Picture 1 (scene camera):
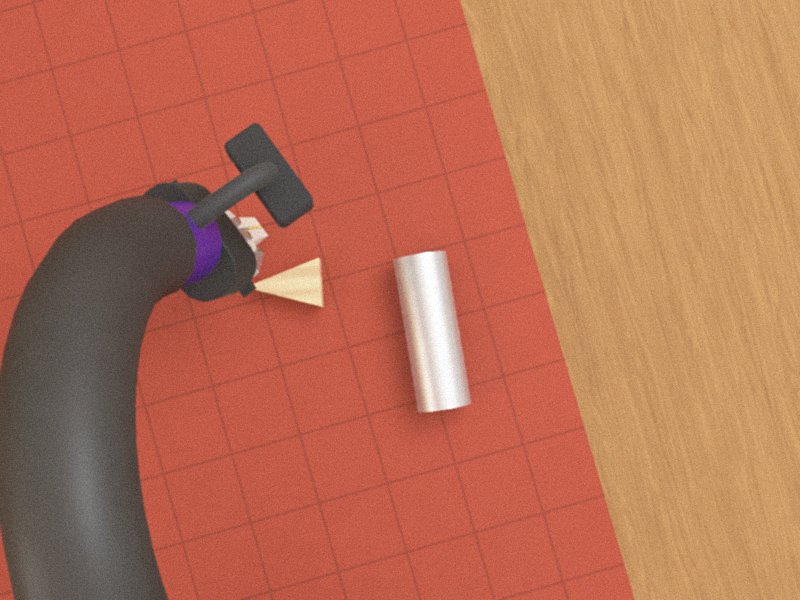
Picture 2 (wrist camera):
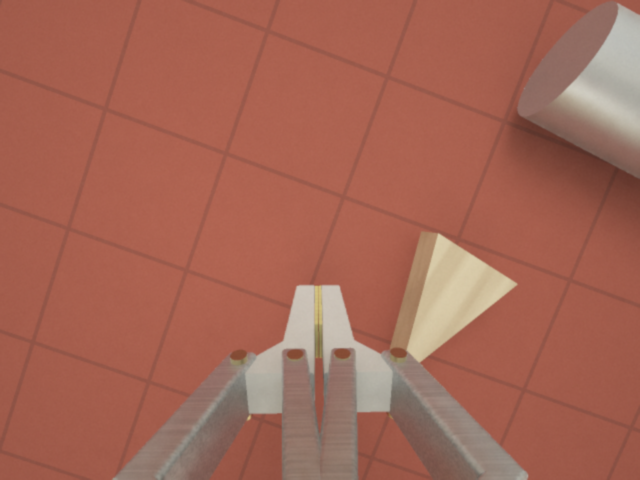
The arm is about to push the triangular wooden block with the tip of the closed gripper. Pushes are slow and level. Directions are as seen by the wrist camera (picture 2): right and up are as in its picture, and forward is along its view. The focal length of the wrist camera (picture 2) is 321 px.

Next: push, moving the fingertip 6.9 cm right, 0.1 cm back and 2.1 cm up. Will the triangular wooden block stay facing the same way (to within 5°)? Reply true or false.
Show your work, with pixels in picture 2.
The push goes from (318, 299) to (485, 248).
In picture 2, it goes mostly right.
The center of mass is at (441, 293).
The push's line passes above the center of mass.
Pushing right, above the center of mass, turns it clockwise.
Answer: false

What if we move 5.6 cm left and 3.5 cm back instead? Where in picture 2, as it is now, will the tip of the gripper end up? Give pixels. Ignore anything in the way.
(134, 321)
